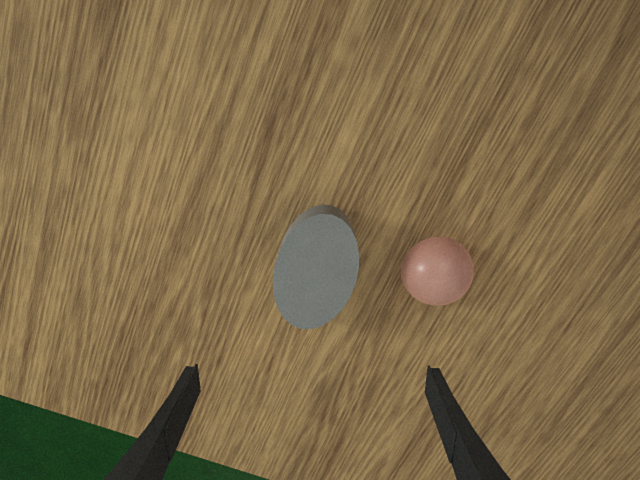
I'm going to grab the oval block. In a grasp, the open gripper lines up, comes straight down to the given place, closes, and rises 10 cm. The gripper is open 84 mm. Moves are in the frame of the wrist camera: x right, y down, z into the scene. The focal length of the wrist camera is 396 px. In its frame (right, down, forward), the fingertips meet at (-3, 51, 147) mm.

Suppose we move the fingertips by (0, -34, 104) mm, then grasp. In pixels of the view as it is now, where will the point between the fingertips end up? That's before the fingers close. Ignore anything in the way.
(315, 266)

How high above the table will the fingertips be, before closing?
8 mm

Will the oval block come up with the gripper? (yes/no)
yes

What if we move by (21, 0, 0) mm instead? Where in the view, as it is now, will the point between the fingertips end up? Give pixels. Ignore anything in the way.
(369, 378)

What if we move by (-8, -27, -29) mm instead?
(283, 322)

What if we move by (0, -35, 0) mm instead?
(312, 284)

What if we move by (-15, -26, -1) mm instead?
(271, 307)
